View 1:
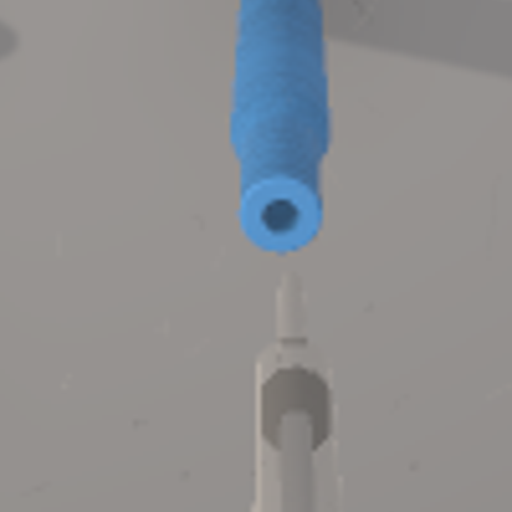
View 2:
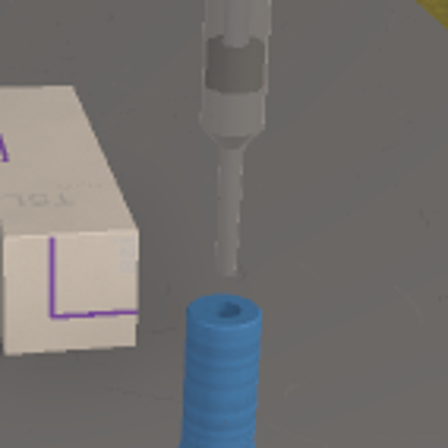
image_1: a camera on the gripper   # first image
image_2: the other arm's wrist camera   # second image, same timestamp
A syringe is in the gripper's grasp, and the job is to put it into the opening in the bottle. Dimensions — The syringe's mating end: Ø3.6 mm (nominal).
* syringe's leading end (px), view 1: [291, 280]
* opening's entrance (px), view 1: [280, 216]
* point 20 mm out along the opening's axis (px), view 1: [280, 287]
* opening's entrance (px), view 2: [224, 309]
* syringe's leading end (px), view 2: [225, 272]
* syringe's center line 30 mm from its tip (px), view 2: [234, 78]
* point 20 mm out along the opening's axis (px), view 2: [231, 180]
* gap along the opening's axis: 1.9 mm
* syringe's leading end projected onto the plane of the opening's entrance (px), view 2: [225, 283]
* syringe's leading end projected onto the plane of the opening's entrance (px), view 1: [291, 274]

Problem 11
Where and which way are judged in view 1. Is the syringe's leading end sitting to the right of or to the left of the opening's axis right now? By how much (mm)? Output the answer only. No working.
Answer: right, 1.3 mm

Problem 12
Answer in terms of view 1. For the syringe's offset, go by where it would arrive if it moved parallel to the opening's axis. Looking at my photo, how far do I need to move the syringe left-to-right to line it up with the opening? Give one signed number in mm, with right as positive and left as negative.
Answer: -1.3 mm

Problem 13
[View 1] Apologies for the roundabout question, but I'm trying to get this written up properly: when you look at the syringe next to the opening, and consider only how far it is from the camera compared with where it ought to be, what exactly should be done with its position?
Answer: Move it closer to the camera

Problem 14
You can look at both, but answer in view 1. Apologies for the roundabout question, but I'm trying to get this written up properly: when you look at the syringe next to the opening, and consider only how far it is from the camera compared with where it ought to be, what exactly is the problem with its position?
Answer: It's too far from the camera
